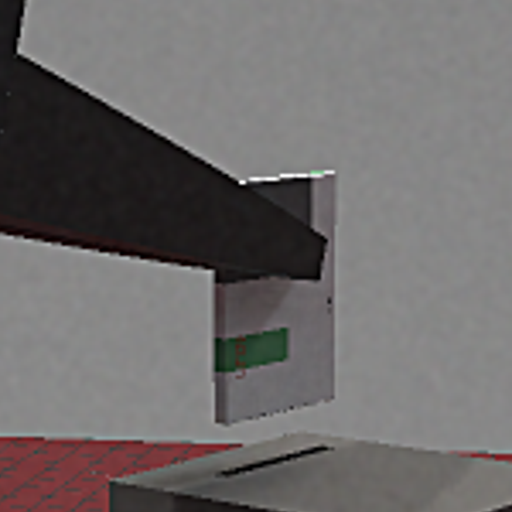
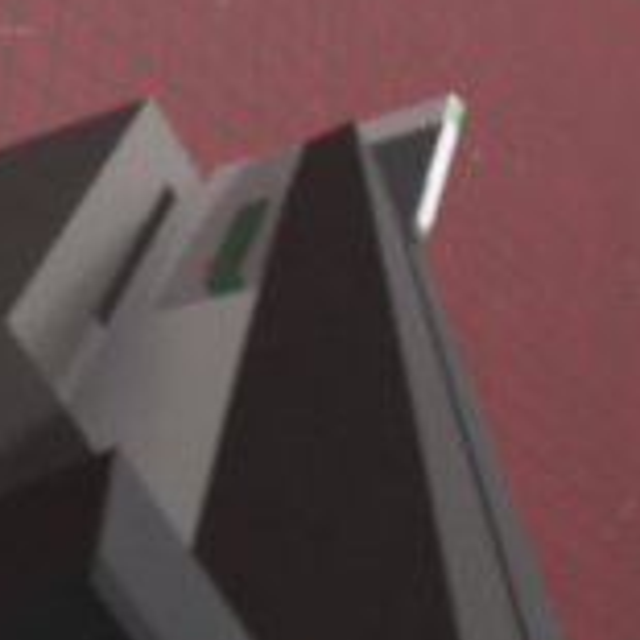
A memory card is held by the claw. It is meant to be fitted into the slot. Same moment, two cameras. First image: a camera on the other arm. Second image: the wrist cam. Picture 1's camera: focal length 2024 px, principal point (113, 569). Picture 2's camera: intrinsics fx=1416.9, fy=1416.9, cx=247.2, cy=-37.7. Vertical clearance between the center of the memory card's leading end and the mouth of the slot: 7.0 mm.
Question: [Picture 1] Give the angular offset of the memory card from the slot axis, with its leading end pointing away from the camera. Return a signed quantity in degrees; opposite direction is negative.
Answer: 0
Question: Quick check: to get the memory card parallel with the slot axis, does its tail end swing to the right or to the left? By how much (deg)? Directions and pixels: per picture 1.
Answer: 0°
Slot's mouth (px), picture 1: (275, 460)
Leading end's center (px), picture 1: (276, 411)
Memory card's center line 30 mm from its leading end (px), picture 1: (275, 192)
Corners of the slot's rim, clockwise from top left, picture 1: (212, 474), (321, 445), (335, 447), (226, 477)
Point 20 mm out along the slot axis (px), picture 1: (275, 318)
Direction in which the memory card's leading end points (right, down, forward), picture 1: [0.02, 0.97, 0.26]
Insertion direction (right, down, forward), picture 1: [0.02, 0.97, 0.26]
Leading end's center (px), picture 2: (188, 236)
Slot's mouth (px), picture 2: (138, 251)
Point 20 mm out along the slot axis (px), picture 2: (284, 209)
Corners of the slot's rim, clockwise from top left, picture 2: (167, 181), (177, 197), (104, 330), (92, 312)
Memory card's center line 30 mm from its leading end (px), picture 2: (423, 168)
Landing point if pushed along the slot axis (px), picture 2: (138, 250)
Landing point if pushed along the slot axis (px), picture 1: (276, 460)
